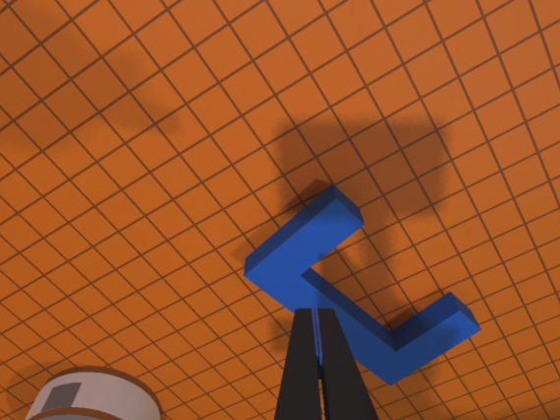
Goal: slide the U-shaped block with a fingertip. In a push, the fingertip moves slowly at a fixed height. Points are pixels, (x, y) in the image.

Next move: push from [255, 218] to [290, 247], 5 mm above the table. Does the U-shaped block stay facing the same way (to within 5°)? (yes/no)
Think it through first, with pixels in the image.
In the image, it goes mostly right.
The center of mass is at [352, 302].
The push's line passes through the center of mass.
Pushing right, through the center of mass, slides it with almost no turn.
Answer: yes
